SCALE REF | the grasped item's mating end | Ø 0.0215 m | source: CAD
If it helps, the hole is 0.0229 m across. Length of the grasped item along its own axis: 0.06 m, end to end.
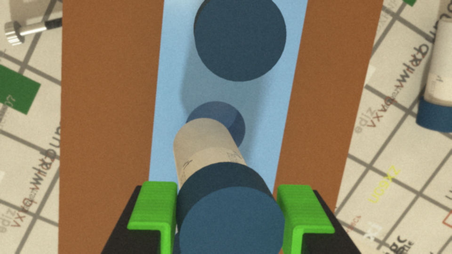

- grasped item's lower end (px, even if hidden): [202, 145]
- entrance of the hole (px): [215, 130]
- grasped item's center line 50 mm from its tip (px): [226, 214]
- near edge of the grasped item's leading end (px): [198, 120]
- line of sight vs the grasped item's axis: 22°
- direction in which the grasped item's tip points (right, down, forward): [-0.18, -0.31, 0.93]
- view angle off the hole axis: 20°
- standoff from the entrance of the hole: 7 mm
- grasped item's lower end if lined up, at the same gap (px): [216, 137]
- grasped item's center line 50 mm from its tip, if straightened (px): [210, 217]
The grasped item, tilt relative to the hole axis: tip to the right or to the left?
left
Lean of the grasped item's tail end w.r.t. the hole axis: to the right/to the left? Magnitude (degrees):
right, 5°
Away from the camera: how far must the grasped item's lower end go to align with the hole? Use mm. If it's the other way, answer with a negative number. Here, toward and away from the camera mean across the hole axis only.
-2
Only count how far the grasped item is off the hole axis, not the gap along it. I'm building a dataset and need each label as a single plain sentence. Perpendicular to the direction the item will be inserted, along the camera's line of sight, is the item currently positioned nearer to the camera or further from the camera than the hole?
It is positioned further from the camera.
